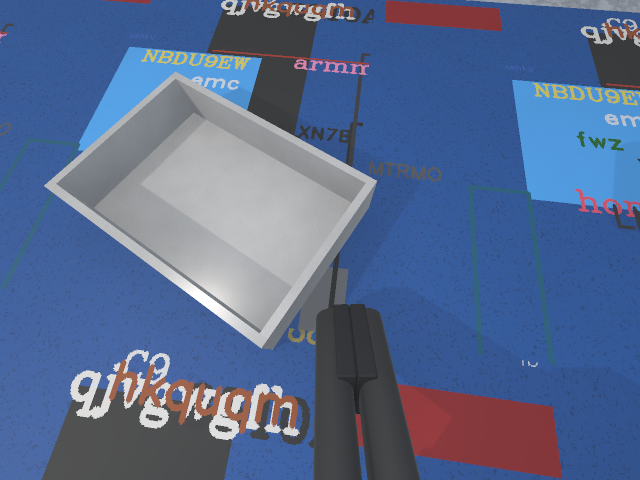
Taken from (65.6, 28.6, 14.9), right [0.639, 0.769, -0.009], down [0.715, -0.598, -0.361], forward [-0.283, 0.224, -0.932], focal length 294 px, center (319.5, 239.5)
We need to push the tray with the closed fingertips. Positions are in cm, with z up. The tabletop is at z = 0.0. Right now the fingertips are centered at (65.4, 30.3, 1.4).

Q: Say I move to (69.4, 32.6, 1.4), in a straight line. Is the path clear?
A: Yes

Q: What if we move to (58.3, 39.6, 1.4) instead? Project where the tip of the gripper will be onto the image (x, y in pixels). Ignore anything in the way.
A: (387, 120)
